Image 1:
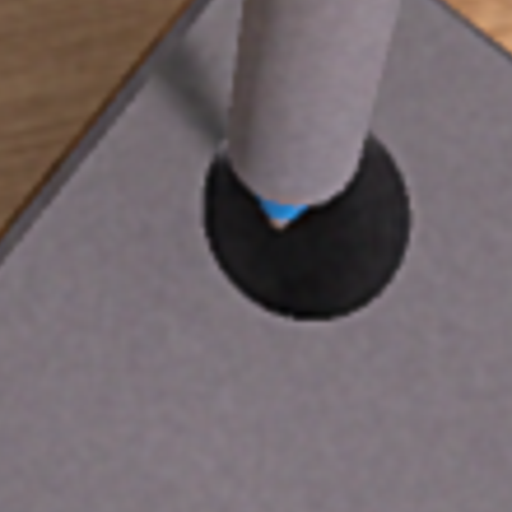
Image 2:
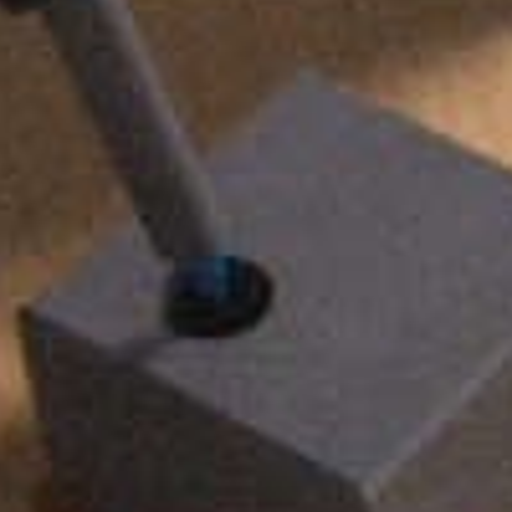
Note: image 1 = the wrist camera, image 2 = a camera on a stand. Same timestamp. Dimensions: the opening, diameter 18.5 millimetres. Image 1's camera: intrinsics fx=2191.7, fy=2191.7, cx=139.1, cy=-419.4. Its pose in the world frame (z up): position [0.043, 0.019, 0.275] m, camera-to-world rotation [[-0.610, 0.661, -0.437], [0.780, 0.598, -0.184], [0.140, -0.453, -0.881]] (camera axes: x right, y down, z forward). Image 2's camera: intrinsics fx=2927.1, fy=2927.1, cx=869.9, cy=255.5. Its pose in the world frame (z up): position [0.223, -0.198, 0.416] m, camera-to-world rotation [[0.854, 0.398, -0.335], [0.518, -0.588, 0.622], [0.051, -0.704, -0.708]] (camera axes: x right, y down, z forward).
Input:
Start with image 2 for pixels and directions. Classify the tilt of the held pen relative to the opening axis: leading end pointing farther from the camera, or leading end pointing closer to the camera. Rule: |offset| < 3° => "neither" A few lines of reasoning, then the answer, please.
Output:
Leading end at (220, 304)
50 mm back along its center line: (123, 96)
If it were straight, that would be at (183, 60)
The difference has a component of 22.0 px closer to the camera
At about 4.67 px/mm, that's 22.0 / 4.67 = 4.7 mm
Its tail end leans asin(4.7 / 50) = 5° that way, so its leading end points farther from the camera
Answer: Farther
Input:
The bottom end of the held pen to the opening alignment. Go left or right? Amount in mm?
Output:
Left, 0.7 mm
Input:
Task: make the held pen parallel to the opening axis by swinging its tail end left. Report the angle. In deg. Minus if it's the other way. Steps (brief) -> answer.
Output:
Leading end at (220, 304)
50 mm back along its center line: (123, 96)
If it were straight, that would be at (183, 60)
The difference has a component of 64.5 px left
At about 7.26 px/mm, that's 64.5 / 7.26 = 8.9 mm
Its tail end leans asin(8.9 / 50) = 10° that way, so its leading end points right
Answer: -10
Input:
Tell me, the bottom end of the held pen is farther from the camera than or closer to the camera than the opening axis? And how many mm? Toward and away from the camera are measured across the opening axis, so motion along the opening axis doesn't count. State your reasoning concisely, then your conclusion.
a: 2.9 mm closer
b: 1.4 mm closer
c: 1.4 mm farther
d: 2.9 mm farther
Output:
Image 2: leading end at (220, 304), opening at (214, 297)
Image 1: leading end at (277, 220), opening at (306, 210)
Let g be the gap along the axis, d the offset away from image 2's camera, and s the offset to the right in image 2
s ≈ 0.7 mm
In image 2 it looks -1.3 mm out along the axis: 0.7 g + 0.71 d = -1.3
In image 1 it looks -1.1 mm across the axis (down is positive): 0.57 d + 0.82 s = -1.1
Solving: g = 1.1 mm, d = -2.9 mm
Answer: a
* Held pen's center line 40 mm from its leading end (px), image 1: (317, 17)
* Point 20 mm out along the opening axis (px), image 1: (359, 159)
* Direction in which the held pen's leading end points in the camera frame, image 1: [-0.02, 0.60, 0.80]
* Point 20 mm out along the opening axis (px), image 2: (200, 204)
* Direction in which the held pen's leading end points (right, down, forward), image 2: [0.10, 0.60, 0.80]
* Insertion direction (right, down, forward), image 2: [-0.05, 0.70, 0.71]
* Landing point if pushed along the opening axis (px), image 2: (221, 309)
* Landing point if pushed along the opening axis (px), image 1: (275, 223)
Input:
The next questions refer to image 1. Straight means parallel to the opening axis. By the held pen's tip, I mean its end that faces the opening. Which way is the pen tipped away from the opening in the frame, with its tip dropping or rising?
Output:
dropping
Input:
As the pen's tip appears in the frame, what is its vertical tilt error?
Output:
Tip tilted down
